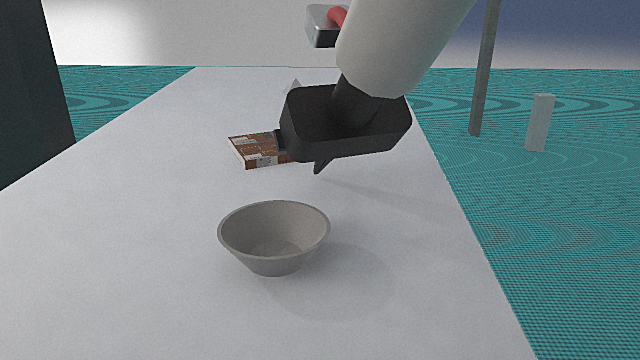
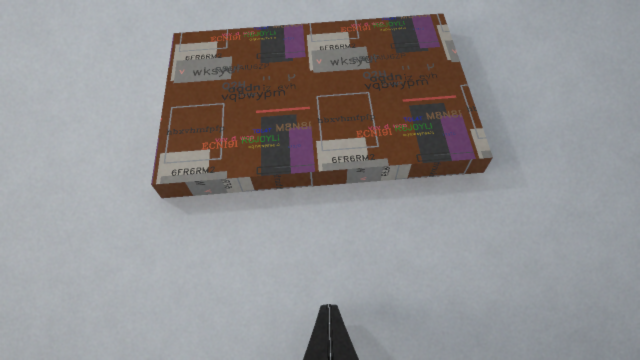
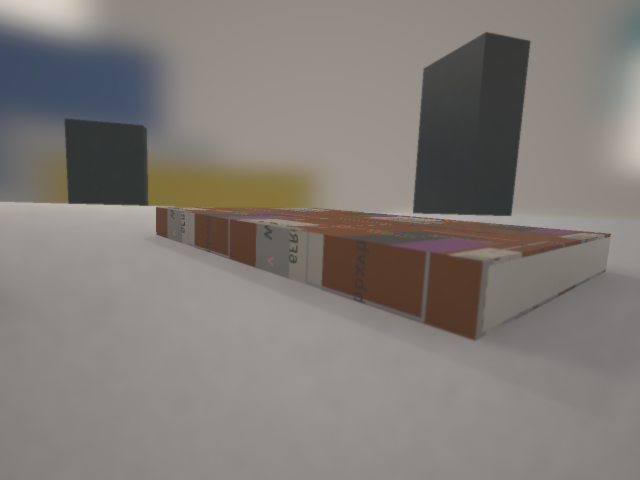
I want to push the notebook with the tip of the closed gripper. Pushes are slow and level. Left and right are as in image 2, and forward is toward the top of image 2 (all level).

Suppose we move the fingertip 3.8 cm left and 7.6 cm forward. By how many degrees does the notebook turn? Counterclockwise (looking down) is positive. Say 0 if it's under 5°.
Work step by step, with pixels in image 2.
The push goes from (329, 308) to (247, 147).
In image 2, it goes mostly up.
The center of mass is at (315, 97).
The push's line passes left of the center of mass.
Pushing up, left of the center of mass, turns it clockwise.
Answer: -12

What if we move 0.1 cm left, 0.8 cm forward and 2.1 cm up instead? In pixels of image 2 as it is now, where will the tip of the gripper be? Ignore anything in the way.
(325, 270)

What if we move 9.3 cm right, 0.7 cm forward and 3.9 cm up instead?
(629, 252)
